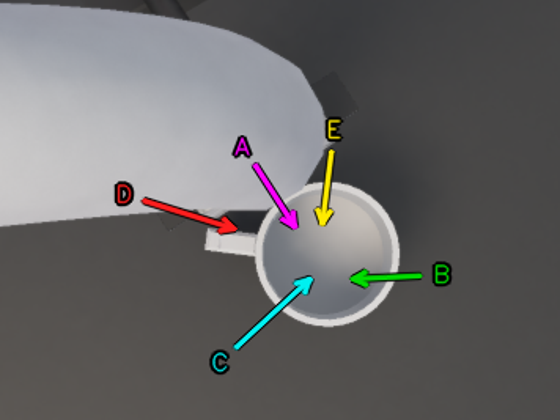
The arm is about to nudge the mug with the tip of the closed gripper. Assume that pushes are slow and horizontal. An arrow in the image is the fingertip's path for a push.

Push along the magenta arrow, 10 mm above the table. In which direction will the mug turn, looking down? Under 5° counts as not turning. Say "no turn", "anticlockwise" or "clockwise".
no turn
